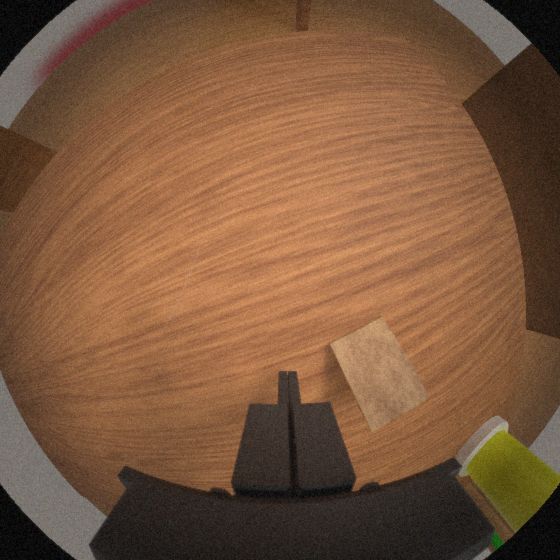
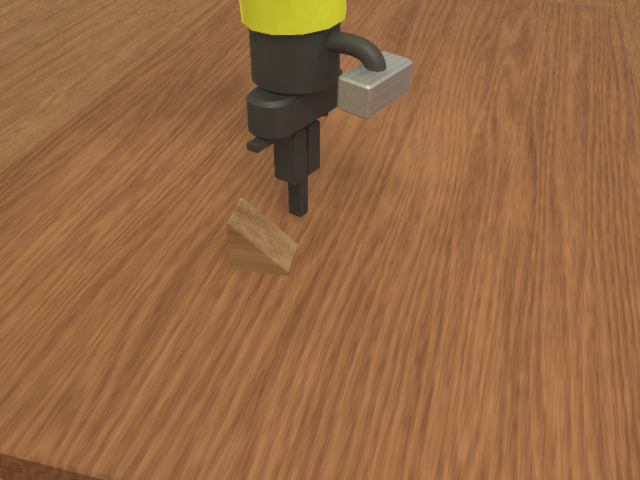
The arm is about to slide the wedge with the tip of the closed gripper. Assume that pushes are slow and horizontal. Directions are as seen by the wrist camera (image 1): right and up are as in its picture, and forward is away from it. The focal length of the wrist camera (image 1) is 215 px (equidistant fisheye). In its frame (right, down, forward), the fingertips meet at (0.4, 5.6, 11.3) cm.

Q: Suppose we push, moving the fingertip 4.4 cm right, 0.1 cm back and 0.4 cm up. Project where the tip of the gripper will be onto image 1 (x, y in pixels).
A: (362, 368)

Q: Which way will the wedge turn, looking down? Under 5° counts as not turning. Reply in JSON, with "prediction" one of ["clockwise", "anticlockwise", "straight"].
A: {"prediction": "clockwise"}
